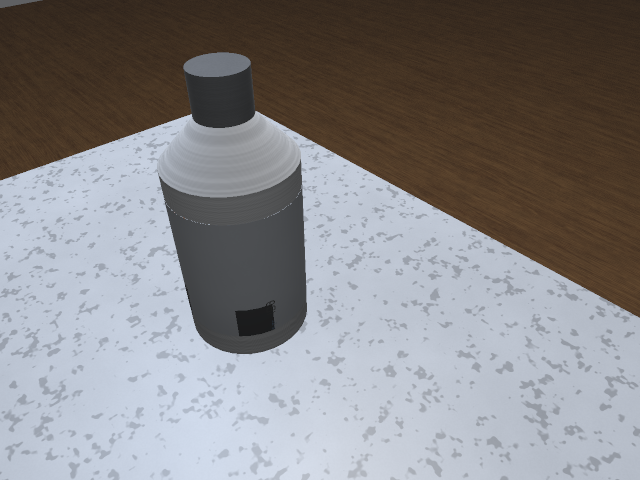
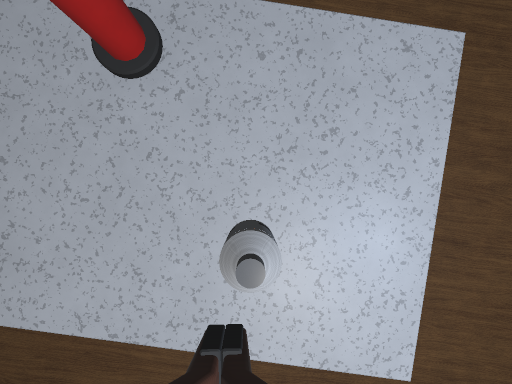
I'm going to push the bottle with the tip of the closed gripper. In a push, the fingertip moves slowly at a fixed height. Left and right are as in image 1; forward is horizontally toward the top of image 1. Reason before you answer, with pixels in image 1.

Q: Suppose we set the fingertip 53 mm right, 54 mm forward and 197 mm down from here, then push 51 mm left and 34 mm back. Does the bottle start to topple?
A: Center of mass: (239, 229)
Path: (320, 83) to (204, 116)
The push is 128 mm up, and the edge of the base is 34 mm past the center of mass.
Tipping takes table friction over about 0.3, and most tables have more.
Answer: Yes
